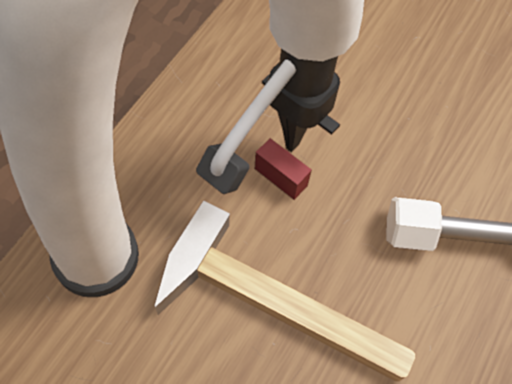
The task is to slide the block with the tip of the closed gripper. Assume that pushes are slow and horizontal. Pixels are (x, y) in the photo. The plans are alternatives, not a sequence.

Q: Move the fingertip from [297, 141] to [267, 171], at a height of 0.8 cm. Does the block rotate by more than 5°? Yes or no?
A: Yes

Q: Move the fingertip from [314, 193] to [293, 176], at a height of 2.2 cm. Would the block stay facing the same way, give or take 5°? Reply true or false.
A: true

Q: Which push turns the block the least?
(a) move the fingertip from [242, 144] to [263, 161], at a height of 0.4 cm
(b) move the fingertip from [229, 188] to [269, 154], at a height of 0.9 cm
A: (a)

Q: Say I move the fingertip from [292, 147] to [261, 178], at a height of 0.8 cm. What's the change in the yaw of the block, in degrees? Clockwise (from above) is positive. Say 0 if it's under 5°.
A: -59

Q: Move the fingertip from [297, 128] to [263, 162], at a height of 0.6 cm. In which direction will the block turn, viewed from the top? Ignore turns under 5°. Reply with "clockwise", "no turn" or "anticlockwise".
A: anticlockwise

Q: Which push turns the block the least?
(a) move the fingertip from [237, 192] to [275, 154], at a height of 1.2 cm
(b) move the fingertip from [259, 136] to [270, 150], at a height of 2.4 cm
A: (b)
